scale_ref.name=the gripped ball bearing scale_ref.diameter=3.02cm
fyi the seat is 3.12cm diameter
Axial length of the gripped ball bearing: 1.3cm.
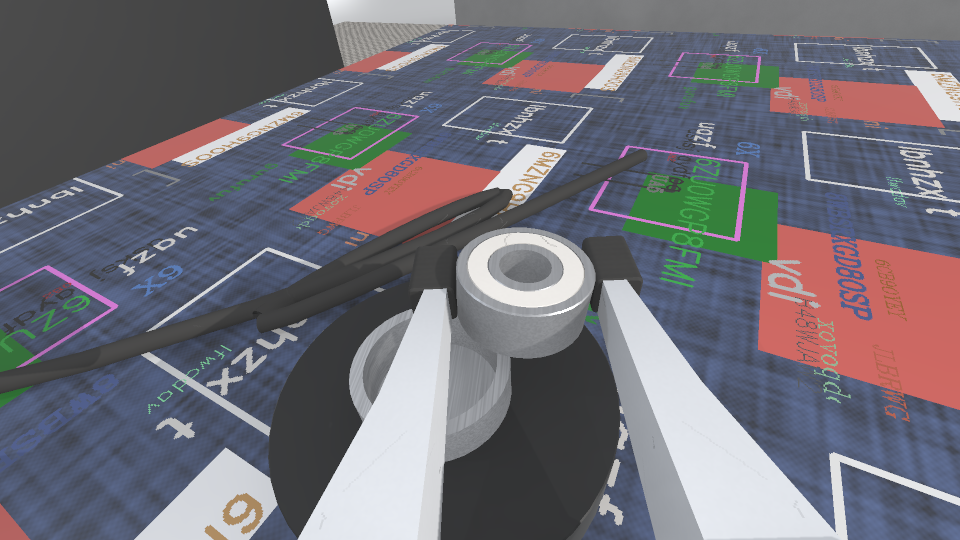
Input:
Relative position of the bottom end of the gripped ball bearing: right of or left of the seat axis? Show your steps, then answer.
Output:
Lower end at [520, 307], seat at [430, 362]
Gap along the axis ≈ 6.3 mm
Pushed straight in, it lands at [520, 324]
Its miss has a component of 93.9 px right
Scale that way ≈ 4.16 px/mm
Offset = 93.9 / 4.16 = 22.6 mm
So: Right

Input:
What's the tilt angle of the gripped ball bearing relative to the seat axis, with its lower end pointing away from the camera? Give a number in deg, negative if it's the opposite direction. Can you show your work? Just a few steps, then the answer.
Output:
If it were straight, the gripped ball bearing would be seen about 44° from end-on
It's seen about 45° from end-on
Its rear end leans 45 - 44 = 1° away from the camera, so its lower end points toward the camera
So: -1

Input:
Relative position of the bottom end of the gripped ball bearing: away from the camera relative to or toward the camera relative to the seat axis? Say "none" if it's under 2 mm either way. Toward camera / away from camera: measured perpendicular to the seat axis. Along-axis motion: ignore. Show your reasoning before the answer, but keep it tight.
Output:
Lower end at [520, 307], seat at [430, 362]
Gap along the axis ≈ 6.3 mm
Pushed straight in, it lands at [520, 324]
Its miss has a component of 25.8 px away from the camera
Scale that way ≈ 3.27 px/mm
Offset = 25.8 / 3.27 = 7.9 mm
So: Away

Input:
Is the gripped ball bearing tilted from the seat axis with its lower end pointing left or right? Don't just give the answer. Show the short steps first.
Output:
Lower end at [520, 307]
10 mm back along its center line: [524, 275]
If it were straight, that would be at [520, 276]
The difference has a component of 4.0 px right
At about 4.48 px/mm, that's 4.0 / 4.48 = 0.9 mm
Its rear end leans asin(0.9 / 10) = 5° that way, so its lower end points left
So: Left
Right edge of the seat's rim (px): [496, 353]
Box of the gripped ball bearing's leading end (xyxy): [457, 267, 584, 358]
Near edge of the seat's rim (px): [430, 424]
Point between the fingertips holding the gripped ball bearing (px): [519, 256]
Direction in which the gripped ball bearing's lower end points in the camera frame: [-0.02, 0.77, 0.64]
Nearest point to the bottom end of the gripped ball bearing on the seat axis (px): [425, 344]
